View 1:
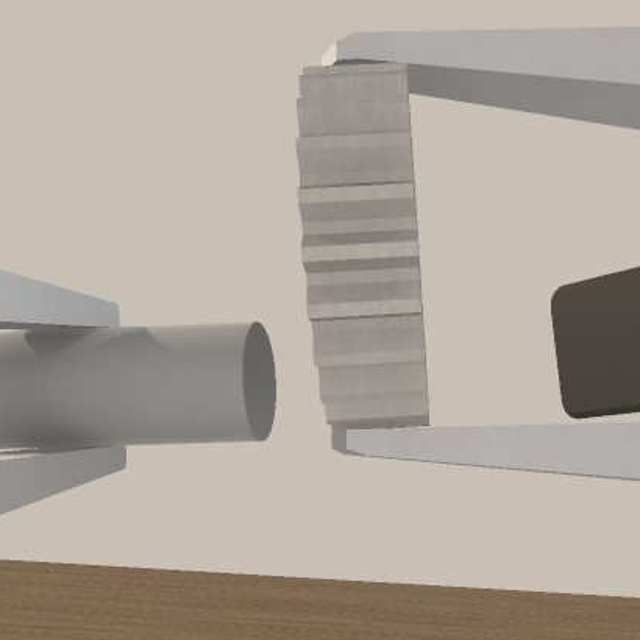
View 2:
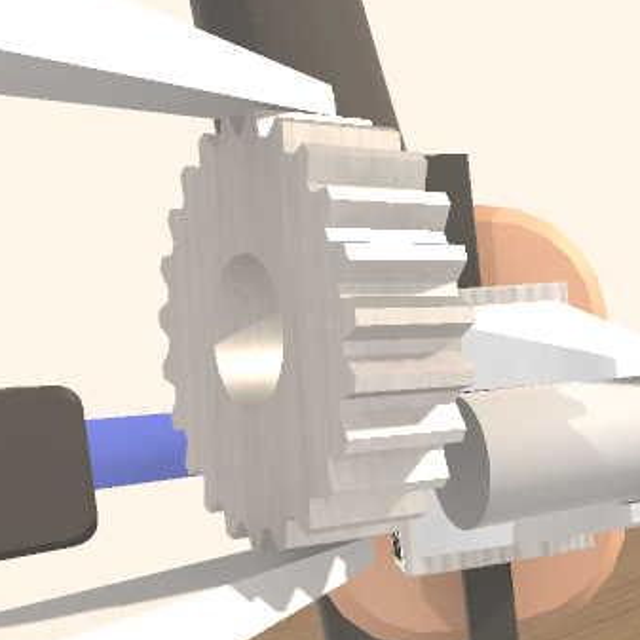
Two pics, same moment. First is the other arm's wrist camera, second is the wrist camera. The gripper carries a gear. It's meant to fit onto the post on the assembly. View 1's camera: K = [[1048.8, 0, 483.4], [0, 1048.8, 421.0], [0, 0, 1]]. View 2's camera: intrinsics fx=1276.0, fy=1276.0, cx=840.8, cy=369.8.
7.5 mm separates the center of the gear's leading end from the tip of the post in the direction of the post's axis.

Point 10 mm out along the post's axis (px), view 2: [352, 477]
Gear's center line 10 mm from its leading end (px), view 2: [248, 332]
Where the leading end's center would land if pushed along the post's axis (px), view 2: [438, 324]
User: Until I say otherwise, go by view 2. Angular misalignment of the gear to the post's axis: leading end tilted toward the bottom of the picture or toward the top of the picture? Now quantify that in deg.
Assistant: Down, 2°
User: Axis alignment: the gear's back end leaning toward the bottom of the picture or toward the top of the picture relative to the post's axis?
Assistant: Up
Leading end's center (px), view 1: [321, 254]
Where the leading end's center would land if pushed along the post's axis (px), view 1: [252, 257]
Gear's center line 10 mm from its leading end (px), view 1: [416, 249]
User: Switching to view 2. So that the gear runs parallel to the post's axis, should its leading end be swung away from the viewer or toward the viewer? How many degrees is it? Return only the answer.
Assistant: Toward, 7°
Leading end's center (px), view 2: [360, 329]
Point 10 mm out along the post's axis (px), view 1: [352, 378]
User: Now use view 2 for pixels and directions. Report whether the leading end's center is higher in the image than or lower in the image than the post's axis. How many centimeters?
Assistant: Higher, 1.3 cm
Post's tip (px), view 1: [260, 381]
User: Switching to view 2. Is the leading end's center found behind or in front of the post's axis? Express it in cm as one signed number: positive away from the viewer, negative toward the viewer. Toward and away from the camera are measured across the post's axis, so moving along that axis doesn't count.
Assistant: 0.1
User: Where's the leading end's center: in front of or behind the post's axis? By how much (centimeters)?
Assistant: Behind, 0.1 cm
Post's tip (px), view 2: [458, 462]
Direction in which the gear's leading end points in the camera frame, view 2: [0.66, -0.05, 0.75]
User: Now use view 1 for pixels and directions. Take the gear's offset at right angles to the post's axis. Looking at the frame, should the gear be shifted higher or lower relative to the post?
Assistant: Lower
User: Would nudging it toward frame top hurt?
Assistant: Yes
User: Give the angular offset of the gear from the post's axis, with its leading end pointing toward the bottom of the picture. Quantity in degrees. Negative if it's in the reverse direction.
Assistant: 1
